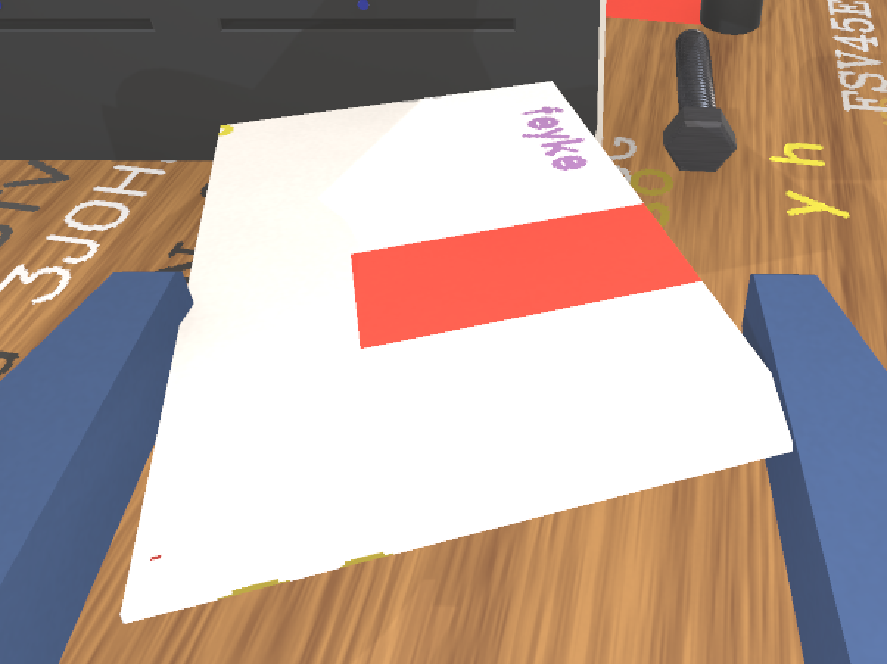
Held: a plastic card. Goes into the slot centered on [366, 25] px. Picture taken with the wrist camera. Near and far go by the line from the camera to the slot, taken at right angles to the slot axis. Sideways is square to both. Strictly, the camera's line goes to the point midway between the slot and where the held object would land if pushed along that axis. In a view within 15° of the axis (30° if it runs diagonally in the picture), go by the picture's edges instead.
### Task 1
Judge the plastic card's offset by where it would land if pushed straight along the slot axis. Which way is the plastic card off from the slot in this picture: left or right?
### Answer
right

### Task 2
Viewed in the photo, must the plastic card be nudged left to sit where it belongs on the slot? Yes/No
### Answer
Yes

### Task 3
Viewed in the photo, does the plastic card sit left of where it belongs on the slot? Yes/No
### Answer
No

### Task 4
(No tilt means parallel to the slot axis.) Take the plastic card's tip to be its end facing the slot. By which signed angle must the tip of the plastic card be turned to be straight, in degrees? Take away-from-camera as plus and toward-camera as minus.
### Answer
-17.2°

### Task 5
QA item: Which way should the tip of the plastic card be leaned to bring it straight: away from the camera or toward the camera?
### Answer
The tip should be leaned 17.2° toward the camera.

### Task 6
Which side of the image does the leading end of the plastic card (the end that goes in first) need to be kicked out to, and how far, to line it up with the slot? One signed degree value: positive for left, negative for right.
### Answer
-10.5°
